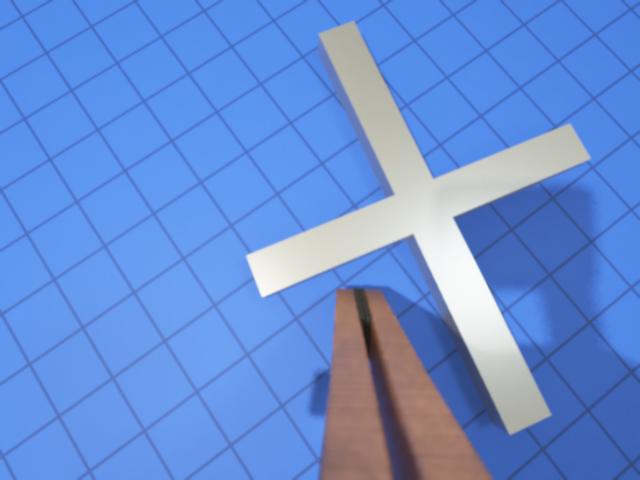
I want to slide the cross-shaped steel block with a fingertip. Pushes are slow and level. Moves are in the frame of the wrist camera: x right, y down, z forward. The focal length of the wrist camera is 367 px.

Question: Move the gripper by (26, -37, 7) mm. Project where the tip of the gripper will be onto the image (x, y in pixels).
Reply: (425, 204)

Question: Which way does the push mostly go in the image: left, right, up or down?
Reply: up

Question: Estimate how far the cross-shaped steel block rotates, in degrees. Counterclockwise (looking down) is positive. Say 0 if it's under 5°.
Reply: 0

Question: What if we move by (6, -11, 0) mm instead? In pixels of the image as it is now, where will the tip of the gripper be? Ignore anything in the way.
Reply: (373, 274)

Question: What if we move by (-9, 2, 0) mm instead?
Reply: (333, 312)

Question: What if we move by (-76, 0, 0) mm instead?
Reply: (145, 306)
